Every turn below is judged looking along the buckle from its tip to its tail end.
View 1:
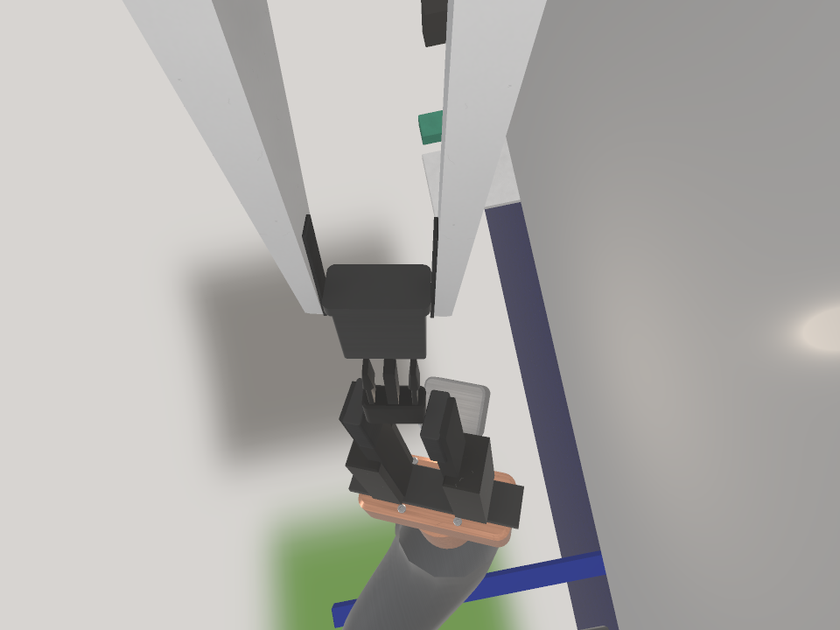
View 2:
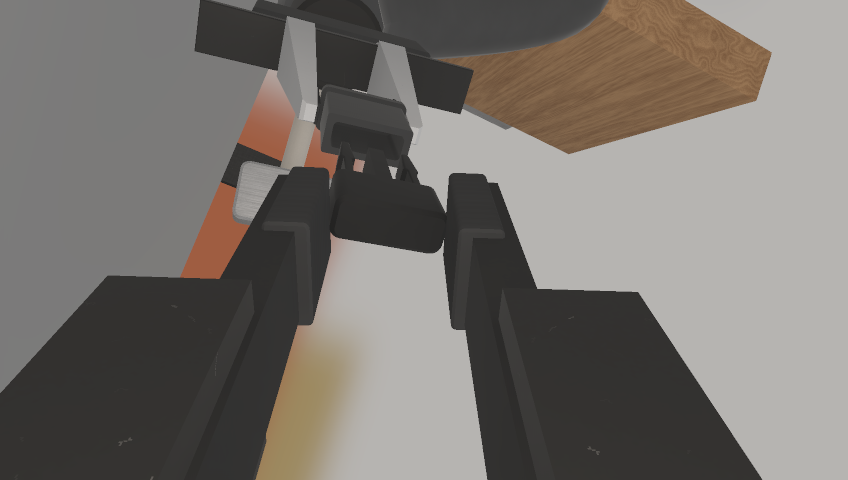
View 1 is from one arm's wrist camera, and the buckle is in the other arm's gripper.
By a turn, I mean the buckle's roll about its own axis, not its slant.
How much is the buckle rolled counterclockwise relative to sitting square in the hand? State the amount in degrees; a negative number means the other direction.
13

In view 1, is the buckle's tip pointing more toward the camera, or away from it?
Toward

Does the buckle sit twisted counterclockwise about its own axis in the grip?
Yes
